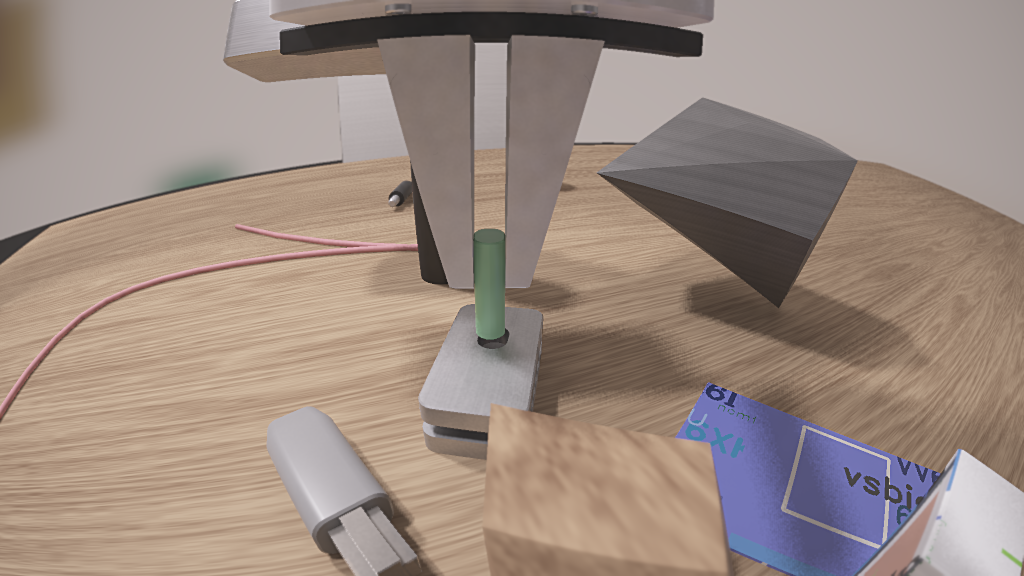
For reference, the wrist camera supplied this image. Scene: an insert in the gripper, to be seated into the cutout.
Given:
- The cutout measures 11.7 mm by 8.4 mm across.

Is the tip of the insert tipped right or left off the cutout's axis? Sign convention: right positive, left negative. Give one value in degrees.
0
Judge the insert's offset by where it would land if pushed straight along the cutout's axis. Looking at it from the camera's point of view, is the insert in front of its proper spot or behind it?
behind
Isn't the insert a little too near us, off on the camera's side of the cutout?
No
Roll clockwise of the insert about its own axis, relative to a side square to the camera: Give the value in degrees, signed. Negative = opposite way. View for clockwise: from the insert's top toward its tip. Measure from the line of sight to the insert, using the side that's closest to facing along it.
0
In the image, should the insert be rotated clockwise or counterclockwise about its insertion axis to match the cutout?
clockwise
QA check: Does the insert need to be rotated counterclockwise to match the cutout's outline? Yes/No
No
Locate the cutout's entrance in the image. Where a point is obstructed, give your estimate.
(493, 336)
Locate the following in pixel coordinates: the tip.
(490, 329)
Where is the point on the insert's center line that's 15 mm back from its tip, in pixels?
(489, 280)
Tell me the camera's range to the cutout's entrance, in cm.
12.5 cm
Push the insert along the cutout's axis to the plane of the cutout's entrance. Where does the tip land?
(490, 334)
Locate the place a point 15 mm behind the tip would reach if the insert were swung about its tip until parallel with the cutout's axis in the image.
(490, 280)
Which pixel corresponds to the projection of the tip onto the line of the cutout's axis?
(493, 331)
